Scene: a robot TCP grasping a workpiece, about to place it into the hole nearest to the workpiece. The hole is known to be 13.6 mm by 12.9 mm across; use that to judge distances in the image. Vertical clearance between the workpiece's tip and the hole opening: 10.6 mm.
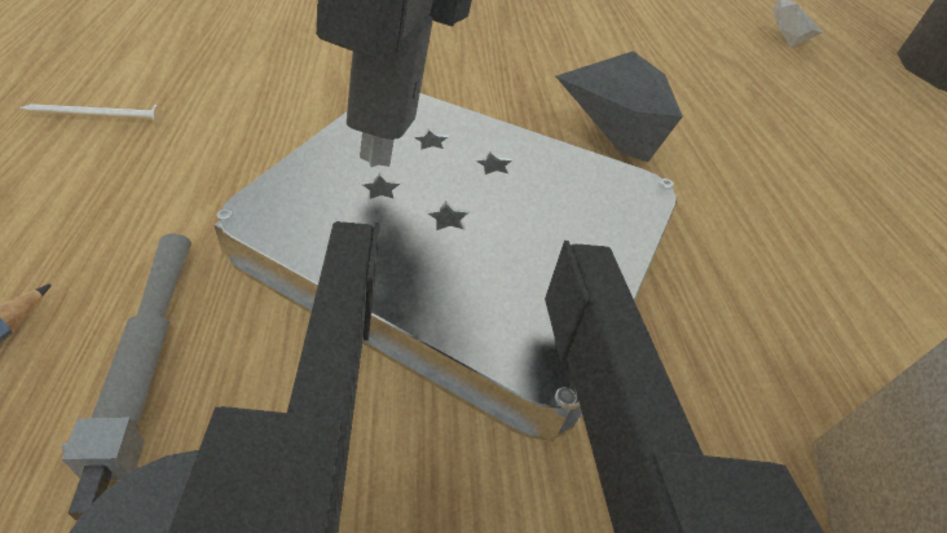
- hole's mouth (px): [381, 187]
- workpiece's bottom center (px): [376, 160]
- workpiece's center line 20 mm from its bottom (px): [383, 104]
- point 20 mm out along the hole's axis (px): [381, 138]
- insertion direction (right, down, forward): [-0.01, 0.71, 0.70]
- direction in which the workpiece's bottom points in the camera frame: [-0.12, 0.77, 0.62]
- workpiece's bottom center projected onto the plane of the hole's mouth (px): [376, 184]

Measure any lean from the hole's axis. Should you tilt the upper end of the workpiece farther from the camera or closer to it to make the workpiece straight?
closer

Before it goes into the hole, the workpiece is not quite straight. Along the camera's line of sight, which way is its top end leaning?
Away from the camera

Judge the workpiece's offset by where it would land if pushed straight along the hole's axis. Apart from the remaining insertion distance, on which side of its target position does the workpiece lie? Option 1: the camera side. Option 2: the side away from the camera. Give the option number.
2

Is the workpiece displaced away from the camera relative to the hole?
Yes

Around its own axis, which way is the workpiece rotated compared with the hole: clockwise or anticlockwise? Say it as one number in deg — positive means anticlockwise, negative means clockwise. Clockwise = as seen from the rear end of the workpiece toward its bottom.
14

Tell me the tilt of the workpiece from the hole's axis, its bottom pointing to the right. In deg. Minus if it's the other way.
-6
